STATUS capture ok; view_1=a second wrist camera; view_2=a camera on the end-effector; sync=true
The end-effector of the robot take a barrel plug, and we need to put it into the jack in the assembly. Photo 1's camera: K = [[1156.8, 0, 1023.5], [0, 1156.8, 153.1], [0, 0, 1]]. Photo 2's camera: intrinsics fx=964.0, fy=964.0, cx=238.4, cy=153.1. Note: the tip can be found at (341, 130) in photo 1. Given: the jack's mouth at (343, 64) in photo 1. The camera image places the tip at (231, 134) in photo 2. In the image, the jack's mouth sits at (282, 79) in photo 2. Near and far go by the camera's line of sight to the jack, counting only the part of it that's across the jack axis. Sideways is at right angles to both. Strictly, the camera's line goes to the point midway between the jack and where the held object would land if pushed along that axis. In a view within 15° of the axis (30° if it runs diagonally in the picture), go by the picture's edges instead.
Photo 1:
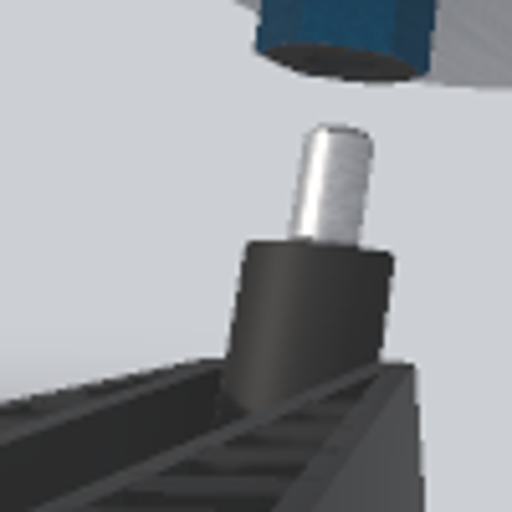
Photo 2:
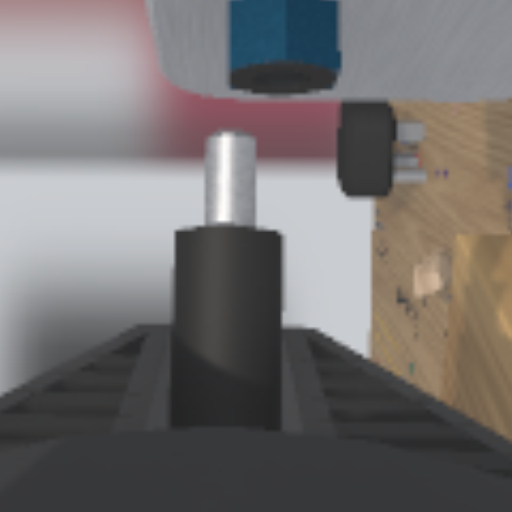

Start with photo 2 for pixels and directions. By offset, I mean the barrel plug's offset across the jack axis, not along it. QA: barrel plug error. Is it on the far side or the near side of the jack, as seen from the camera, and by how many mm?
Far side, 9 mm

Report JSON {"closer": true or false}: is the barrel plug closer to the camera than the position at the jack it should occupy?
{"closer": false}

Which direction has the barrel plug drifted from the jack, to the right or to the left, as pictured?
It has drifted to the left.
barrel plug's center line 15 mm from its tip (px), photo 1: (315, 295)
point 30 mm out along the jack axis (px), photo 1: (290, 433)
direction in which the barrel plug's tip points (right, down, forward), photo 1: [0.02, -0.97, 0.22]
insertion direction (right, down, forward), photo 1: [0.00, -0.97, 0.22]
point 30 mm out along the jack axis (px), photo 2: (283, 387)
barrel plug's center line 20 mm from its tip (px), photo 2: (227, 320)
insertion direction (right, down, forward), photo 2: [0.00, -0.97, 0.22]
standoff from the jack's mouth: 3 mm
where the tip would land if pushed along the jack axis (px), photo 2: (231, 104)
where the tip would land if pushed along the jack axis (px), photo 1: (346, 94)
